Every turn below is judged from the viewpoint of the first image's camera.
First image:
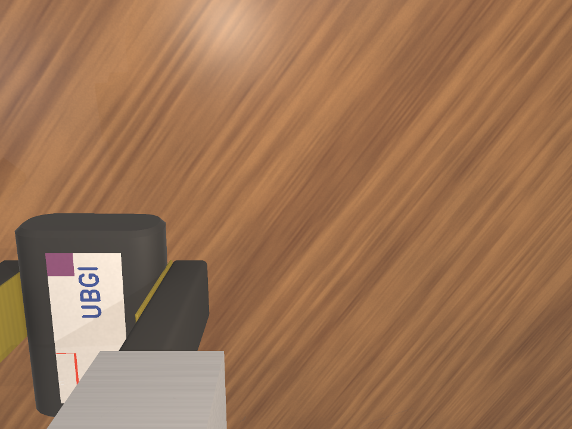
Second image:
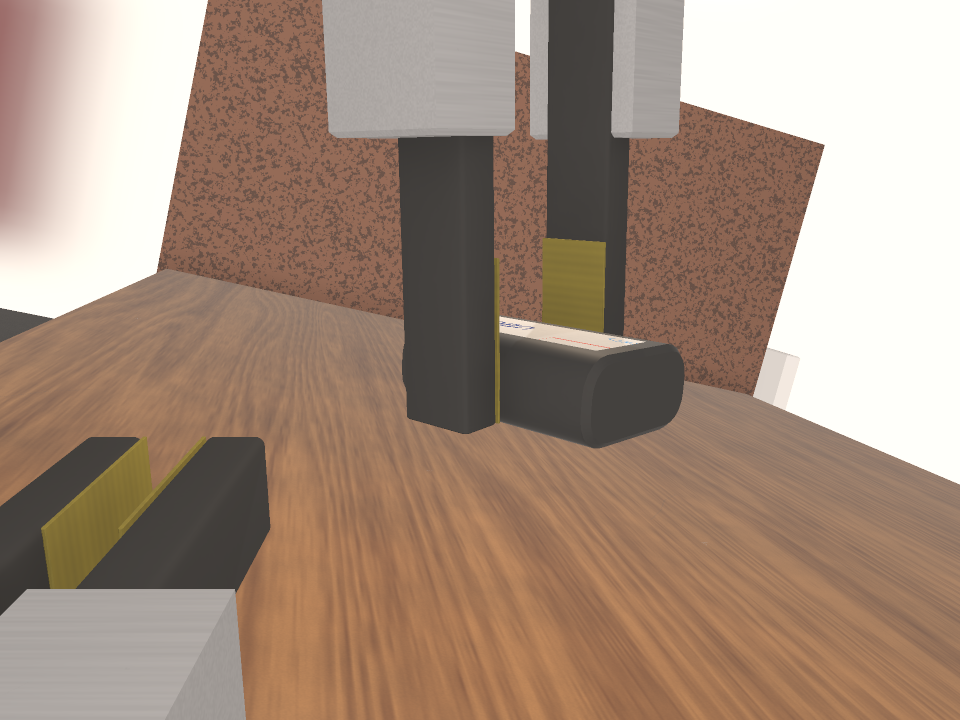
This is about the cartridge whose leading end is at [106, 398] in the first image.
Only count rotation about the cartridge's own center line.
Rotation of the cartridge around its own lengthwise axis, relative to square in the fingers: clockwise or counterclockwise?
counterclockwise
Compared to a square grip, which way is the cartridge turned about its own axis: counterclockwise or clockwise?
counterclockwise
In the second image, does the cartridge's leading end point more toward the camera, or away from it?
toward
